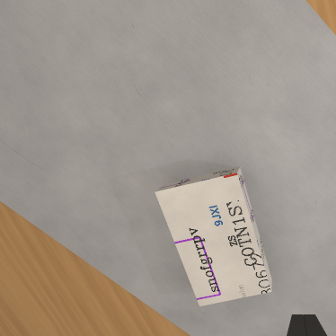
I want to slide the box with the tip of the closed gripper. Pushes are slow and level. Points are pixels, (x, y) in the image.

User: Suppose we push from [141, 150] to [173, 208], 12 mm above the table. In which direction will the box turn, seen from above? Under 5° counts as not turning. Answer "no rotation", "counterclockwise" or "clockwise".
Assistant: counterclockwise
